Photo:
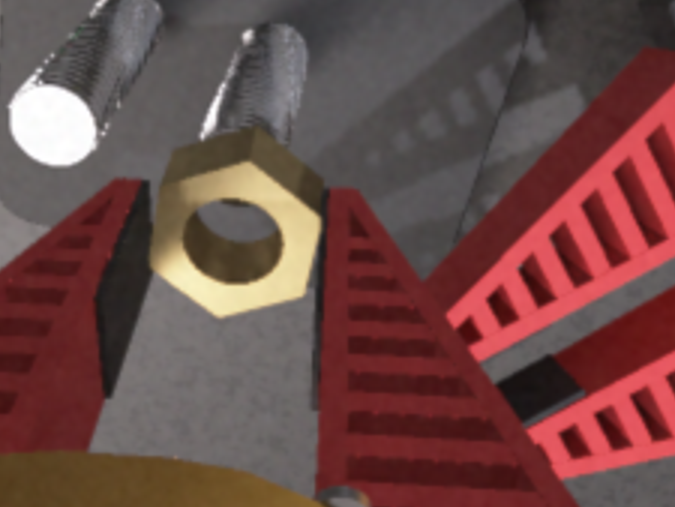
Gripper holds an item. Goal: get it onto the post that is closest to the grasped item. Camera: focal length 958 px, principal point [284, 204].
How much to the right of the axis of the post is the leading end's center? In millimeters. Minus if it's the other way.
2.4
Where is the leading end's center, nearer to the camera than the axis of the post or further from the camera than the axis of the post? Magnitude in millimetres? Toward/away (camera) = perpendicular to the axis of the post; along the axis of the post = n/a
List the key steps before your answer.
Leading end at [241, 201], post at [236, 169]
Gap along the axis ≈ 4.2 mm
Pushed straight on, it lands at [245, 189]
Its miss has a component of 16.6 px further from the camera
Scale that way ≈ 5.03 px/mm
Offset = 16.6 / 5.03 = 3.3 mm
Answer: further, 3.3 mm
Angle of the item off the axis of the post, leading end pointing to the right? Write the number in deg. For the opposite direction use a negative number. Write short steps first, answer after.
Leading end at [241, 201]
10 mm back along its center line: [235, 231]
If it were straight, that would be at [233, 231]
The difference has a component of 2.2 px to the right
At about 6.19 px/mm, that's 2.2 / 6.19 = 0.4 mm
Its tail end leans asin(0.4 / 10) = 2° that way, so its leading end points to the left
Answer: -2
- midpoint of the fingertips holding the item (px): [236, 228]
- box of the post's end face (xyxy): [195, 131, 278, 205]
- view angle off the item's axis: 30 deg
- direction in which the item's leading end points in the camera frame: [0.06, -0.49, 0.87]
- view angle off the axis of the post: 28 deg
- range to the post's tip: 16.6 cm
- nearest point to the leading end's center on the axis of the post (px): [233, 180]
